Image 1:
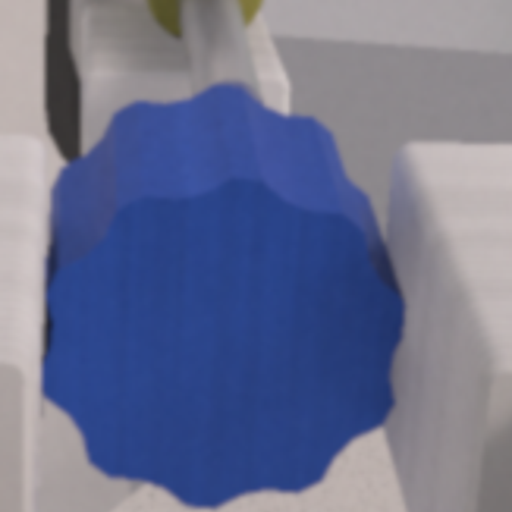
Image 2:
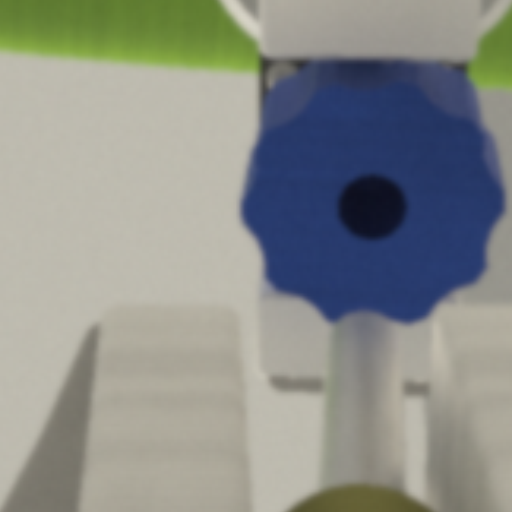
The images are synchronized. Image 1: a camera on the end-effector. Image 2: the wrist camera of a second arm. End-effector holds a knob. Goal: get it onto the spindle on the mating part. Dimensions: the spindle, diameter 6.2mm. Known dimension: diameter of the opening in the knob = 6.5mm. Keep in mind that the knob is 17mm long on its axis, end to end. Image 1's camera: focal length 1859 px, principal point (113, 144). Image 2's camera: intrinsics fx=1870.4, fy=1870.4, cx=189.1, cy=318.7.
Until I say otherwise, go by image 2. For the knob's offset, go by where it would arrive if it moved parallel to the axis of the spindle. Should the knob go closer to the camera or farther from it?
Farther
